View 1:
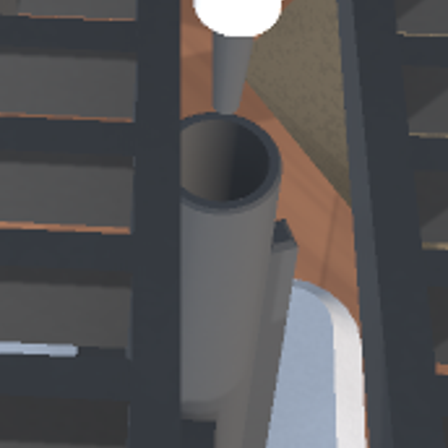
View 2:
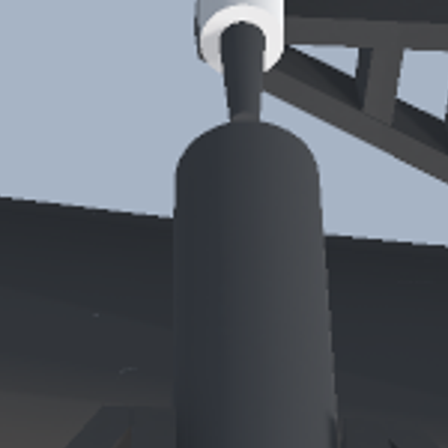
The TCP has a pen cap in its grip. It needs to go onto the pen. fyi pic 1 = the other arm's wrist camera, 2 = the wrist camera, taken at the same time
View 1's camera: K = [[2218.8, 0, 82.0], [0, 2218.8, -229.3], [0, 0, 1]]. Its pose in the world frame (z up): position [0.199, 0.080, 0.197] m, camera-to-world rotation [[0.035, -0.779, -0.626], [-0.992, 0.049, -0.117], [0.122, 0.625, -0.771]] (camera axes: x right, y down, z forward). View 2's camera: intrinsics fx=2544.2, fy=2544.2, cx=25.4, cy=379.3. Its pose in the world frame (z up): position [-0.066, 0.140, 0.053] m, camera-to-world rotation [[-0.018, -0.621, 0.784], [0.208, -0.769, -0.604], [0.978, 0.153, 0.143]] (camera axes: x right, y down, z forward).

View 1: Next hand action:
It's lined up and straight, so push it straight on.
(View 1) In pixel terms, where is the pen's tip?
[225, 103]
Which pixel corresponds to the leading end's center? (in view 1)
[219, 159]
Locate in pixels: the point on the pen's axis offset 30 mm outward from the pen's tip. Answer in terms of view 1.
[198, 336]
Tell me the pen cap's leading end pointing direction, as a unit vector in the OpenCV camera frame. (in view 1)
[0.03, -0.73, -0.68]
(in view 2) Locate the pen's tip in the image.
[244, 124]
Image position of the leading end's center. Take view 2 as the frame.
[246, 179]
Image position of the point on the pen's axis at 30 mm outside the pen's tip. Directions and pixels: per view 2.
[253, 402]
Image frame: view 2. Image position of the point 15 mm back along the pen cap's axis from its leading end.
[250, 316]
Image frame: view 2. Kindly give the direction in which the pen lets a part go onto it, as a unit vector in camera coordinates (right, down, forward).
[0.05, -0.62, 0.78]
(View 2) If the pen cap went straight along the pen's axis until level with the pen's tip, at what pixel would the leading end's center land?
[244, 124]
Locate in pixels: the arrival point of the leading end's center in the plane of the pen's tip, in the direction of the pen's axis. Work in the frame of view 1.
[225, 103]
